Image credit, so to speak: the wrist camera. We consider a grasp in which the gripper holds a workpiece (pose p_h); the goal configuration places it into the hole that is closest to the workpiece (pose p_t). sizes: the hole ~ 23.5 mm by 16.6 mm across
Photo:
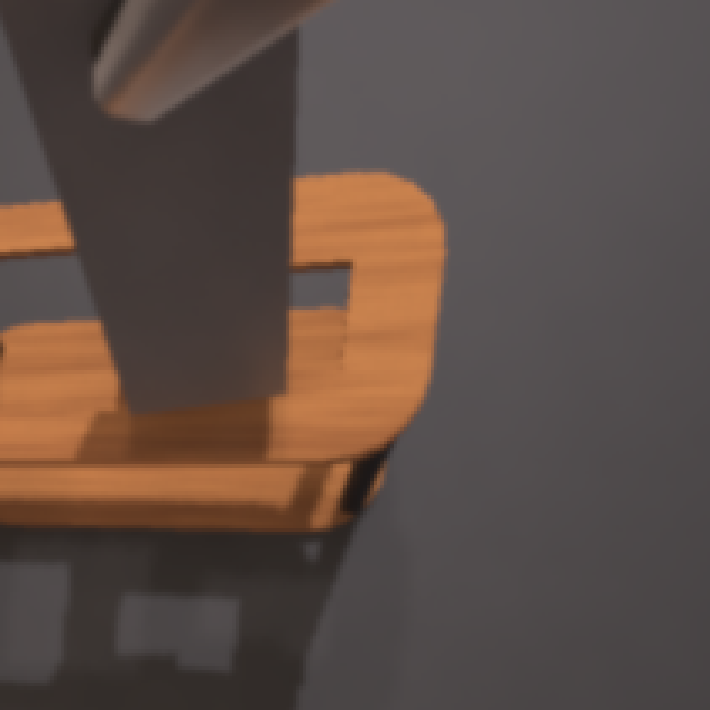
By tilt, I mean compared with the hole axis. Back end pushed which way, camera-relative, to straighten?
Toward the camera.

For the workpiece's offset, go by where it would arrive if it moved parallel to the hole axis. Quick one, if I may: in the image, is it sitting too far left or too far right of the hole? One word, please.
left

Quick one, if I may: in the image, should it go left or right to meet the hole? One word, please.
right

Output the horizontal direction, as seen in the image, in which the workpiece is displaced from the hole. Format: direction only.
left

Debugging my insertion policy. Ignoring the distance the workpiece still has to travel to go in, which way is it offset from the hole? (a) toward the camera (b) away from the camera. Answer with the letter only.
a

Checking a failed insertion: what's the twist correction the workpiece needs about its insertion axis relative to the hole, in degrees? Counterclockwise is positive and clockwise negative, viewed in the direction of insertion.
-6.0°
